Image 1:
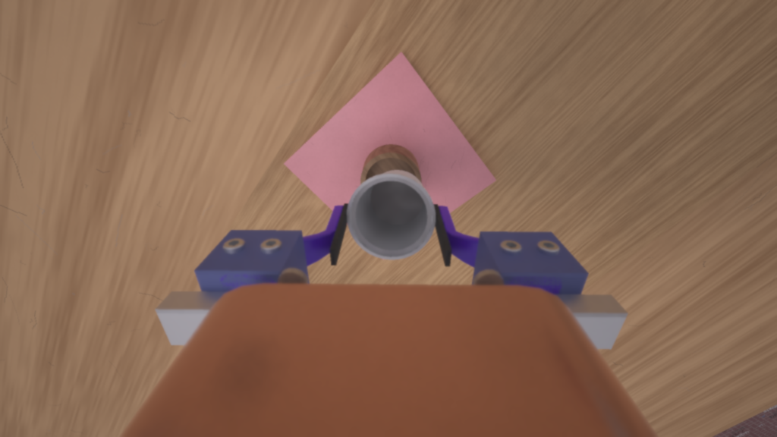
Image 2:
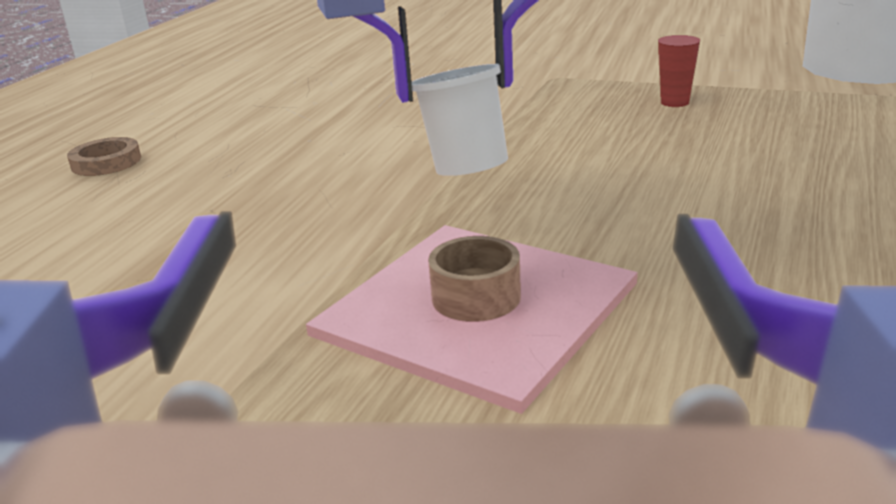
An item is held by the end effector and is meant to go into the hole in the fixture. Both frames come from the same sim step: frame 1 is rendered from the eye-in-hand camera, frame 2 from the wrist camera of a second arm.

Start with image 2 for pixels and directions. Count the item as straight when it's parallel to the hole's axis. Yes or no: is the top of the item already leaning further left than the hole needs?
yes

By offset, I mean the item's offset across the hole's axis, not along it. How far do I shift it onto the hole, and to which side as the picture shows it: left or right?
1.1 mm to the left

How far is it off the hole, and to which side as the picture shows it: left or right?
1.1 mm to the right

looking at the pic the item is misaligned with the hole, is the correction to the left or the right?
to the left

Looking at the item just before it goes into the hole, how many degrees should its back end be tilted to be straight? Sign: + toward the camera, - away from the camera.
+10°

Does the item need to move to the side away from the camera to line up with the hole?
No
